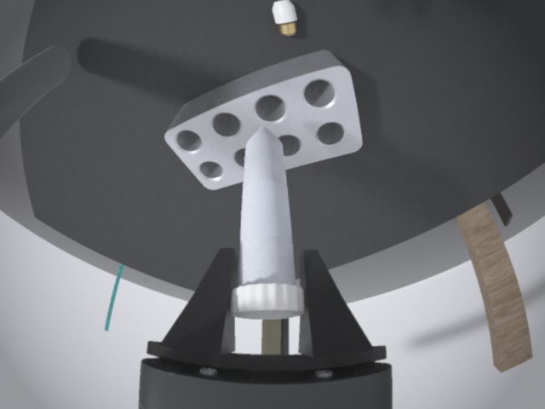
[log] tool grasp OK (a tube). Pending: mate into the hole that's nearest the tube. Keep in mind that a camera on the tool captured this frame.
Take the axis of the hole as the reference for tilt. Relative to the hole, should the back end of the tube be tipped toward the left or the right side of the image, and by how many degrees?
Toward the left side, 2 degrees
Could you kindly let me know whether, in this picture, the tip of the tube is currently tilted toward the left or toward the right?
The tip is tilted toward the left.
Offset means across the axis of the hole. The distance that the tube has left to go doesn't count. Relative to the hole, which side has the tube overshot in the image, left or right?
Left
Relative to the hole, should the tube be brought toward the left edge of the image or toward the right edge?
It should be brought toward the right edge.
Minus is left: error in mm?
-4.8 mm
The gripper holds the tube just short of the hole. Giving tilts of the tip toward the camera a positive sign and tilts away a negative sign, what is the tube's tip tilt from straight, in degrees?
+2°
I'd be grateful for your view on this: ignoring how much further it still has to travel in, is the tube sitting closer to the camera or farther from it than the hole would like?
closer
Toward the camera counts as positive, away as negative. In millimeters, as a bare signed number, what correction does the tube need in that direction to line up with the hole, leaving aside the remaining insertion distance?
-6.0
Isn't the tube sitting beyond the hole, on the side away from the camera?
No
